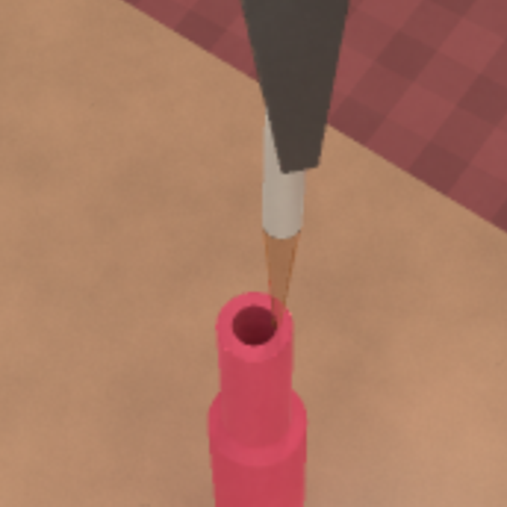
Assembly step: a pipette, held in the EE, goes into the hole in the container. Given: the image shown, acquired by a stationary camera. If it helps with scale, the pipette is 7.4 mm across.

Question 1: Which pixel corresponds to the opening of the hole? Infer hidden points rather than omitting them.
(254, 325)
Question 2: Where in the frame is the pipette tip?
(276, 326)
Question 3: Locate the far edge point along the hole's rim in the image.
(254, 305)
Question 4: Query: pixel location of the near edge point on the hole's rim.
(254, 345)
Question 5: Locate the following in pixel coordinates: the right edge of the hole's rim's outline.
(276, 325)
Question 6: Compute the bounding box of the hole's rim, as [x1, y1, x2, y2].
[231, 305, 276, 345]
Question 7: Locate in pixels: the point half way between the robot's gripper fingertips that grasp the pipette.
(289, 130)
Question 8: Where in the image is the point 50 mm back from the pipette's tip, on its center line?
(282, 213)
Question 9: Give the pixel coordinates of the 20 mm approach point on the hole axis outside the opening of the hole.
(253, 281)
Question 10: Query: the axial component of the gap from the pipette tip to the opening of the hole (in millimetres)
0 mm
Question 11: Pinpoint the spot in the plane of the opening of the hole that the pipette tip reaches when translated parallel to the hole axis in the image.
(276, 327)
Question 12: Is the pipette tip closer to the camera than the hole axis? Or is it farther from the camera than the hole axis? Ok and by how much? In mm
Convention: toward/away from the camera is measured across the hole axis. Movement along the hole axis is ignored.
0 mm
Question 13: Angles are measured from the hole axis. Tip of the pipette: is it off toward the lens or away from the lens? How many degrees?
Away from the lens, 1.8°
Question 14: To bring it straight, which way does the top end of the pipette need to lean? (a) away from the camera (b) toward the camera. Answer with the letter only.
a
